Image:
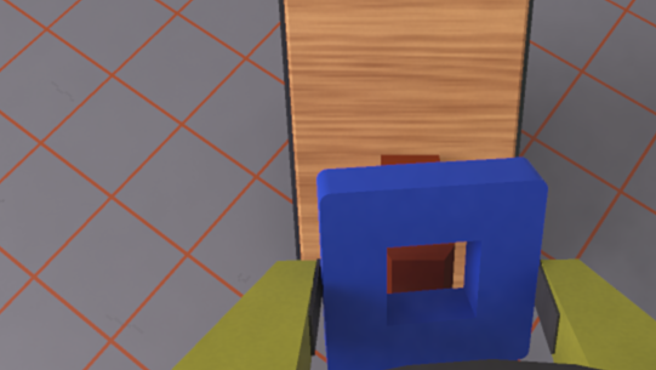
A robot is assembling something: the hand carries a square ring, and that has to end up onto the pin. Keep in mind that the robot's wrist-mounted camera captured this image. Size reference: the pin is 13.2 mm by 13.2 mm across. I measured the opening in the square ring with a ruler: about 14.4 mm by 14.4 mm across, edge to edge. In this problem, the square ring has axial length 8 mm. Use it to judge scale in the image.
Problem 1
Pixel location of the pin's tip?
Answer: [417, 281]

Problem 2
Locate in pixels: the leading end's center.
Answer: [422, 254]

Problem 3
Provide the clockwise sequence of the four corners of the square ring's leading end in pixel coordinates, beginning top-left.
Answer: [315, 168], [530, 155], [512, 327], [324, 344]

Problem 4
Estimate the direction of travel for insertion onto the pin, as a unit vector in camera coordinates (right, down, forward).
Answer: [-0.01, -0.45, 0.89]

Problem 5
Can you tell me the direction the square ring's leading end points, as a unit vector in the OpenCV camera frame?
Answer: [-0.15, -0.44, 0.89]

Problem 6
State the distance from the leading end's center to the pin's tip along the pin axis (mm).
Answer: 5.7

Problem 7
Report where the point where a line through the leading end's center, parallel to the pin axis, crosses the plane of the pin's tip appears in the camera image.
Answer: [421, 236]

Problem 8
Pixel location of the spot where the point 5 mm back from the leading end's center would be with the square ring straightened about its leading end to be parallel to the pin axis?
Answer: [424, 271]

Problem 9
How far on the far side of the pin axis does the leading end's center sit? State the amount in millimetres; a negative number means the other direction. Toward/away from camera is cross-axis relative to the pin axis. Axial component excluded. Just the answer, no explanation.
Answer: -9.3

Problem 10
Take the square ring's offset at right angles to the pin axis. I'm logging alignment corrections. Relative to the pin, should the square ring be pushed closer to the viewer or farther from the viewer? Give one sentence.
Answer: It should be pushed farther from the viewer.

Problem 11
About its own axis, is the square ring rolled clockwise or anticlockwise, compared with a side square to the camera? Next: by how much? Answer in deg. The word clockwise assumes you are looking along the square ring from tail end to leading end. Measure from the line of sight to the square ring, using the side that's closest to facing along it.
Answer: 17.7° clockwise

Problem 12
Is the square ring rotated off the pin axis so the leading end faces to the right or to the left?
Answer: Left

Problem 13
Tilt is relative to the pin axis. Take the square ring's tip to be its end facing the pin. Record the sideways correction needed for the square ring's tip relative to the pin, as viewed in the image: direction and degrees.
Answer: Right, 7.7°
